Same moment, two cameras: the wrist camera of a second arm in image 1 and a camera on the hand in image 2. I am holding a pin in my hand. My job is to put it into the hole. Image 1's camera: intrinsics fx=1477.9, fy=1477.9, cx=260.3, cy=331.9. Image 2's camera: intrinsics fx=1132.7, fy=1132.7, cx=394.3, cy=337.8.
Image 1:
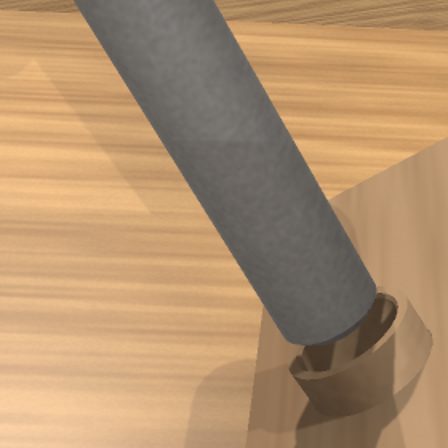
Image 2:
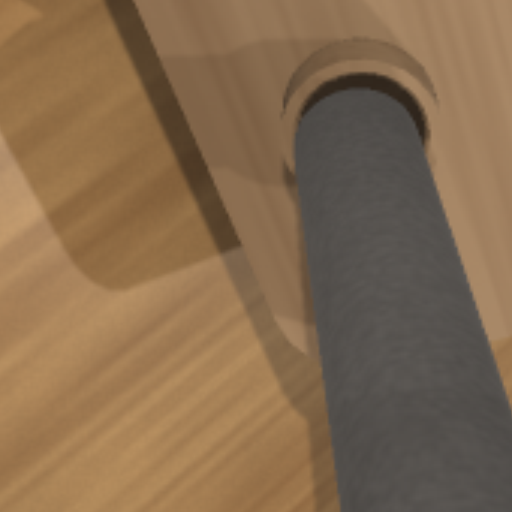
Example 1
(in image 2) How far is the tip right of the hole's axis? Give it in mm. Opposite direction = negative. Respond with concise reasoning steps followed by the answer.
Tip at (354, 140), hole at (361, 137)
Gap along the axis ≈ 1.8 mm
Pushed straight in, it lands at (354, 133)
Its miss has a component of 7.1 px left
Scale that way ≈ 9.46 px/mm
Offset = 7.1 / 9.46 = 0.8 mm
So: -0.8
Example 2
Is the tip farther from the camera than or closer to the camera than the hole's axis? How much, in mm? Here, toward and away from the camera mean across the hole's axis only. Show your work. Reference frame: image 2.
Image 2: tip at (354, 140), hole at (361, 137)
Image 1: tip at (335, 320), hole at (346, 331)
Let g be the gap along the axis, d the offset away from image 2's camera, and s the offset to the right in image 2
s ≈ -0.8 mm
In image 2 it looks 0.3 mm out along the axis: 0.41 g + 0.91 d + 0.01 s = 0.3
In image 1 it looks 2.0 mm out along the axis: 0.9 g - 0.37 d - 0.25 s = 2.0
Solving: g = 1.8 mm, d = -0.5 mm
So: 0.5 mm closer
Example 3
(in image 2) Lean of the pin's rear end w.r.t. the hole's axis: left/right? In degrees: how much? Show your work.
Tip at (354, 140)
50 mm back along its center line: (429, 462)
If it were straight, that would be at (365, 447)
The difference has a component of 64.1 px right
At about 14.63 px/mm, that's 64.1 / 14.63 = 4.4 mm
Its rear end leans asin(4.4 / 50) = 5° that way, so its tip points left
So: 5° right
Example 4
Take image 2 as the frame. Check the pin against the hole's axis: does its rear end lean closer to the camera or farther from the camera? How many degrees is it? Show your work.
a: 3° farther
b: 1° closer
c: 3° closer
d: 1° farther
If it were straight, the pin would be seen about 24° from end-on
It's seen about 27° from end-on
Its rear end leans 27 - 24 = 3° farther from the camera, so its tip points closer to the camera
So: a
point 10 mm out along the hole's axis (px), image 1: (304, 270)
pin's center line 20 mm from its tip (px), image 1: (259, 193)
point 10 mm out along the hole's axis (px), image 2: (363, 179)
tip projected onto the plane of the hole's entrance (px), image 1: (342, 330)
